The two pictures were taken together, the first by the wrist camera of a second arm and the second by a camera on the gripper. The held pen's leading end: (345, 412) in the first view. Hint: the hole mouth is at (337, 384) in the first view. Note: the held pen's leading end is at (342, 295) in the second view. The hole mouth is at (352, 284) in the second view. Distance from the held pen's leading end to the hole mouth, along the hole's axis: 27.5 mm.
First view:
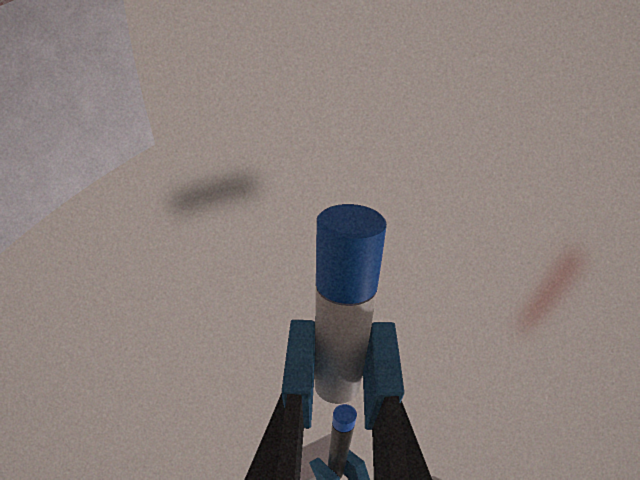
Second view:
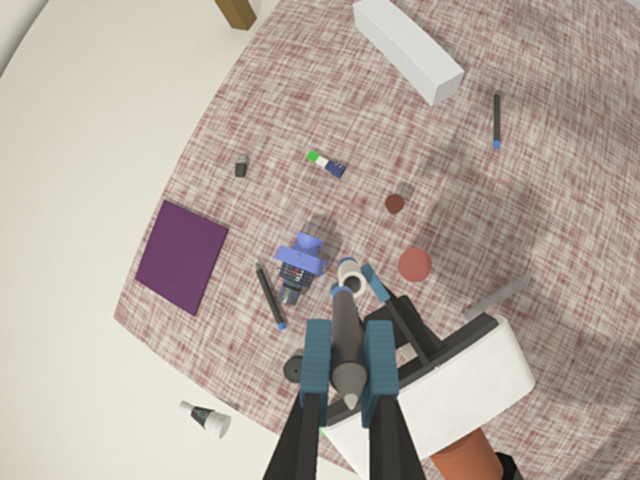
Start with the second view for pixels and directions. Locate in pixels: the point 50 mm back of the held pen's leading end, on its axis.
(345, 331)
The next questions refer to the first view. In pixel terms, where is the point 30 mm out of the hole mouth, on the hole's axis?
(333, 423)
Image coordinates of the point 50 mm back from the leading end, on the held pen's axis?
(338, 455)
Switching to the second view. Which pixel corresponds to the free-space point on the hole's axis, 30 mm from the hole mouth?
(355, 298)
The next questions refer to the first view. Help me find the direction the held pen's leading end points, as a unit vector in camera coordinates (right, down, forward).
[0.02, -0.85, -0.52]
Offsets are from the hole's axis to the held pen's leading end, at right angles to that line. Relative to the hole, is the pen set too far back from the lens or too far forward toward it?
Too far back from the lens, 4 mm.
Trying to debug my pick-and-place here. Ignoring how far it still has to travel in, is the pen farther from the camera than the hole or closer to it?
Farther
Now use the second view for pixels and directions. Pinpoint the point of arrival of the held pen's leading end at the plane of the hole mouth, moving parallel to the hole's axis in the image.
(341, 283)
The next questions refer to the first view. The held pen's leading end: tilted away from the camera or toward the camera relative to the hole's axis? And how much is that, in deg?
Toward, 0.1 degrees
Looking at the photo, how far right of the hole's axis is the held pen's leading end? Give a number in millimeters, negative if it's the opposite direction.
4
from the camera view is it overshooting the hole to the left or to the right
to the right
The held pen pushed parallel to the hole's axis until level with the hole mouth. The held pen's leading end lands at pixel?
(351, 375)
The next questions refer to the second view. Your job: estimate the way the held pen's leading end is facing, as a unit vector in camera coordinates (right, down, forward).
[0.05, -0.08, 1.00]
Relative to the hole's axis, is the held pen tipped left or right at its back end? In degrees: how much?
Left, 0.1 degrees
